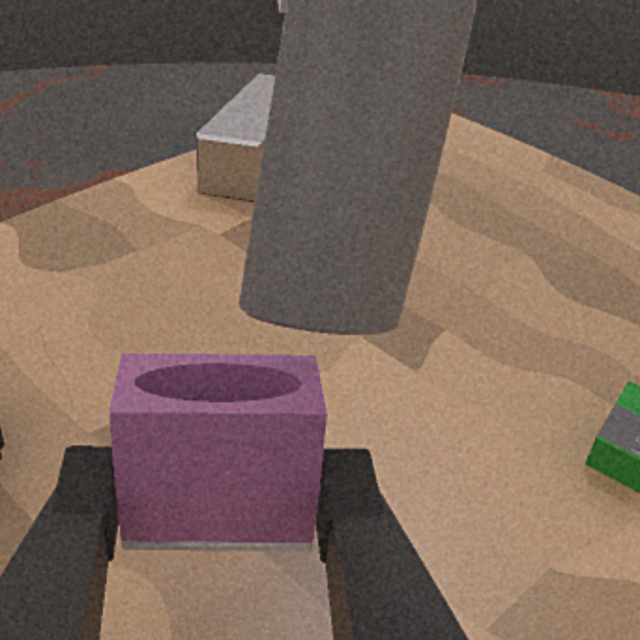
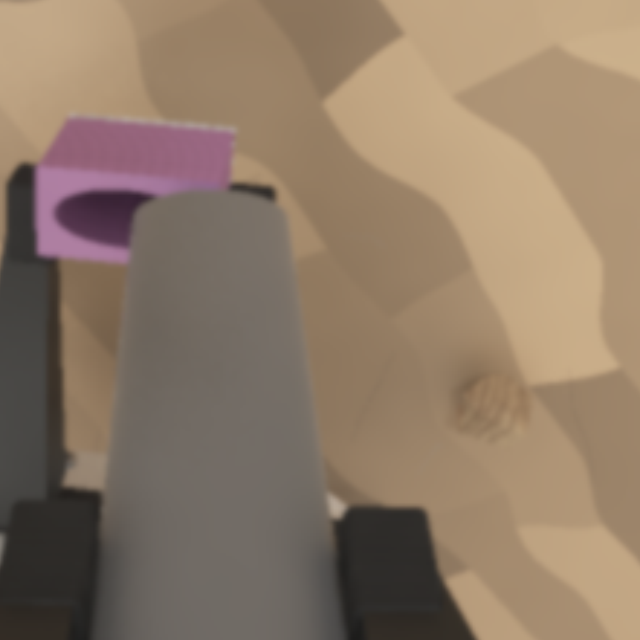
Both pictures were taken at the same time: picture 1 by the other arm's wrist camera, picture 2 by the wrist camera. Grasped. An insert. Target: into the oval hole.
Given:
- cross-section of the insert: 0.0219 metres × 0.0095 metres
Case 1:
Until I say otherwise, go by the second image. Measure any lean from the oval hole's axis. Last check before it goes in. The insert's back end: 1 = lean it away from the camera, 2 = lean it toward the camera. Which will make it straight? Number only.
1
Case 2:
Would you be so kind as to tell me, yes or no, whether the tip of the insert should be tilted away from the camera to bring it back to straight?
No
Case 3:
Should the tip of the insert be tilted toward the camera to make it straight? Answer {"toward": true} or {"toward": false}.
{"toward": true}
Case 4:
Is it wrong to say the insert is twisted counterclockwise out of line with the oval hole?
No
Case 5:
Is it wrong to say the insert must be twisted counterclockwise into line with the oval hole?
Yes
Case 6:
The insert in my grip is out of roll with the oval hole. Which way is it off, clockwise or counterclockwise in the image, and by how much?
Counterclockwise, by 3°.
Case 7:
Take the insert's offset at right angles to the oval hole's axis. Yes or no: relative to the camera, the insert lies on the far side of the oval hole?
No
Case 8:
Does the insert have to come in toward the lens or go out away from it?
out
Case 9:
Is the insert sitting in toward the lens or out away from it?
in
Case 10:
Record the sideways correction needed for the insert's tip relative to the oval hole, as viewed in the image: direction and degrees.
Right, 7°
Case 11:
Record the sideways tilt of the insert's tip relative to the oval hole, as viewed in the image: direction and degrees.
Left, 7°
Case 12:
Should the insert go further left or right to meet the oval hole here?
left
